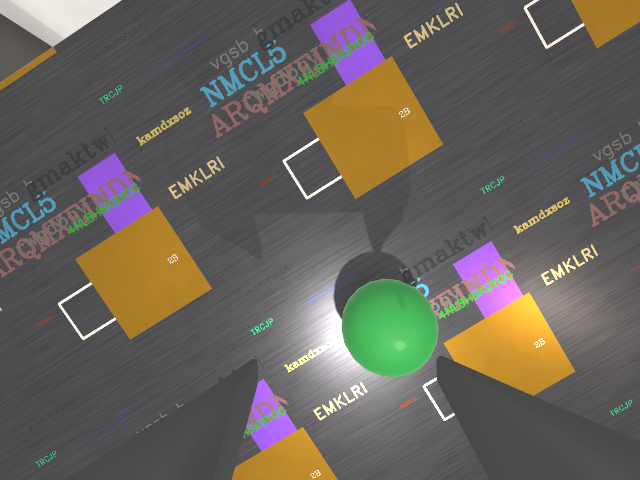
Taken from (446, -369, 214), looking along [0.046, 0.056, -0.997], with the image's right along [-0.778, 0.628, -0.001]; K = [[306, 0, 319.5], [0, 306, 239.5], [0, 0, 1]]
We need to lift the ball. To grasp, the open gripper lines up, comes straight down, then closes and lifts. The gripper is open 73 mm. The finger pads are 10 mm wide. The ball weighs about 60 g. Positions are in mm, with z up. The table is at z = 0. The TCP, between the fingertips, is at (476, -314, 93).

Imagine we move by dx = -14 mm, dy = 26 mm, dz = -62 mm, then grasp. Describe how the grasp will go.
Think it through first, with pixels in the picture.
Open fingertips: (323, 338) and (442, 336)
Their height above the table: 30 mm
Way in: clear.
The fingers overlap it by 27 mm from their tips.
Width at the pads: 56 mm
Once gripped, the pads press on it about 15° from head-on.
Weight: about 60 g
Center of mass: (388, 326), 7 mm horizontally from the middle of where it's gripped
The pads can hold that.
Answer: It's held firmly, and lifts cleanly.
